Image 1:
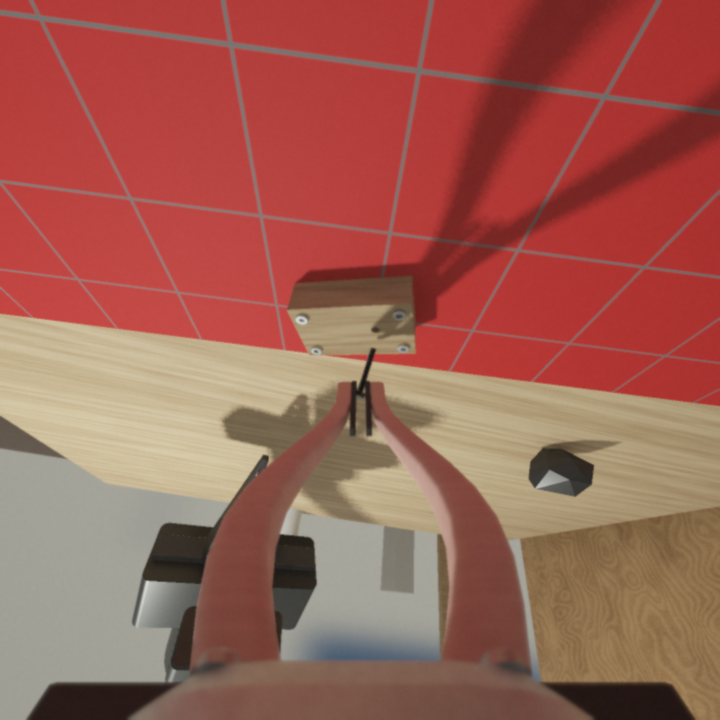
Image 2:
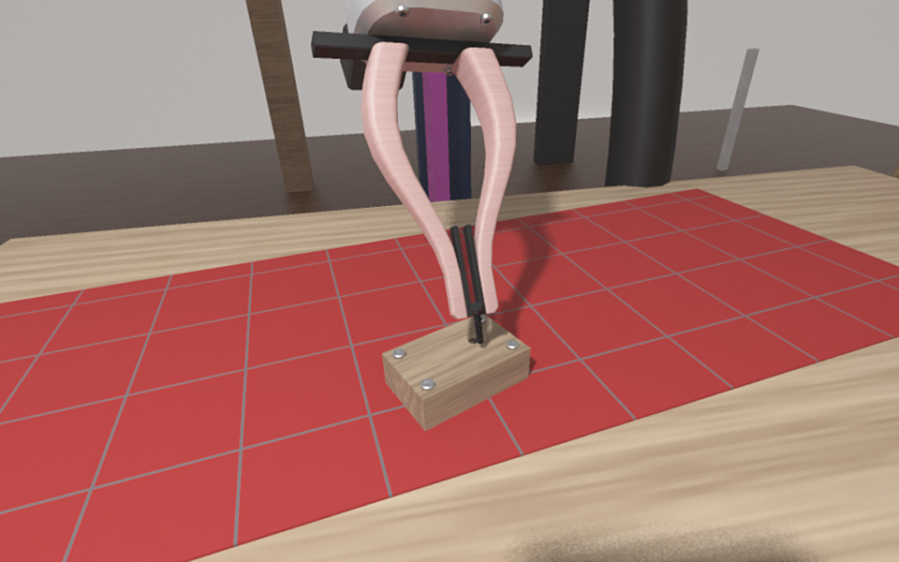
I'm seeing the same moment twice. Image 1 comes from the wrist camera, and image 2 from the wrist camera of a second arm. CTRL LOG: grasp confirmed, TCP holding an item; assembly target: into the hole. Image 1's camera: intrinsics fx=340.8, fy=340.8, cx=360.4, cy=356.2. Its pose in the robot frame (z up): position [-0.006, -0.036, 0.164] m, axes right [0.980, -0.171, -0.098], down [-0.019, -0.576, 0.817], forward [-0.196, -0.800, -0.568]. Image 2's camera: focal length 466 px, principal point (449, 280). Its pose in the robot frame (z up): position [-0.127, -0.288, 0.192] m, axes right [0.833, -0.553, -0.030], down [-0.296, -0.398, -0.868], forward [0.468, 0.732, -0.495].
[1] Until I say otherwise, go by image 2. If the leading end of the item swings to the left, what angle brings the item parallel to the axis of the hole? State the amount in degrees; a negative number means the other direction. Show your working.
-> Leading end at (480, 341)
20 mm back along its center line: (476, 312)
If it were straight, that would be at (480, 301)
The difference has a component of 3.8 px to the left
At about 2.51 px/mm, that's 3.8 / 2.51 = 1.5 mm
Its tail end leans asin(1.5 / 20) = 4° that way, so its leading end points to the right
Answer: 4
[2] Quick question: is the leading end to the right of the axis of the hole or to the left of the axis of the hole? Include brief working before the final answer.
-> Leading end at (480, 341), hole at (473, 340)
Gap along the axis ≈ 4.9 mm
Pushed straight in, it lands at (480, 350)
Its miss has a component of 7.1 px to the right
Scale that way ≈ 2.29 px/mm
Offset = 7.1 / 2.29 = 3.1 mm
Answer: right
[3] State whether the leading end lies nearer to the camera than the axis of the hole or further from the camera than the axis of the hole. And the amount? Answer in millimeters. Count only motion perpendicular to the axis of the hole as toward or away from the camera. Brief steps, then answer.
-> Image 2: leading end at (480, 341), hole at (473, 340)
Image 1: leading end at (373, 348), hole at (375, 330)
Let g be the gap along the axis, d the offset away from image 2's camera, and s the offset to the right in image 2
s ≈ 3.1 mm
In image 2 it looks -0.2 mm out along the axis: 0.8 g + 0.6 d - 0.01 s = -0.2
In image 1 it looks 8.6 mm out along the axis: 0.77 g - 0.57 d + 0.27 s = 8.6
Solving: g = 5.0 mm, d = -6.9 mm
Answer: nearer, 6.9 mm
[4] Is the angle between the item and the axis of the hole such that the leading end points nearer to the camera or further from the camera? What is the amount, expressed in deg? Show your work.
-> If it were straight, the item would be seen about 53° from end-on
It's seen about 35° from end-on
Its tail end leans 53 - 35 = 18° nearer to the camera, so its leading end points further from the camera
Answer: further, 18°
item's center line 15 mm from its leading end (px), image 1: (364, 378)
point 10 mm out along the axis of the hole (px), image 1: (373, 347)
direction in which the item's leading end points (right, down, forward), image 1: [0.29, -0.90, 0.33]
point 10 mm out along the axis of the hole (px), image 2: (472, 322)
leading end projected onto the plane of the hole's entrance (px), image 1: (374, 340)
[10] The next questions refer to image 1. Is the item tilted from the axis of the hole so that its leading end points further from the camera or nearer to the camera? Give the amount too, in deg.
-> nearer, 14°
